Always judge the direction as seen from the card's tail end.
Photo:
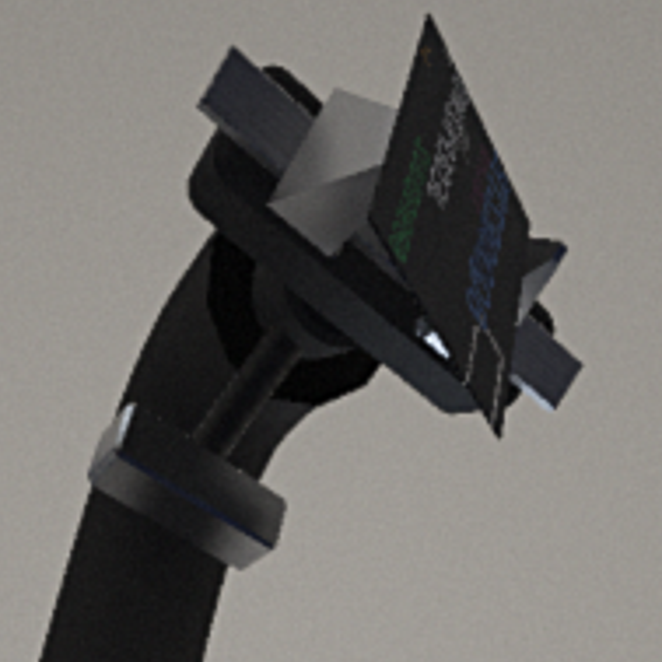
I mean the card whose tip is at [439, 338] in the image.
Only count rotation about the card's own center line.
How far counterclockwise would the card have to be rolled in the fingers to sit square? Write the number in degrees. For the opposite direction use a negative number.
-18
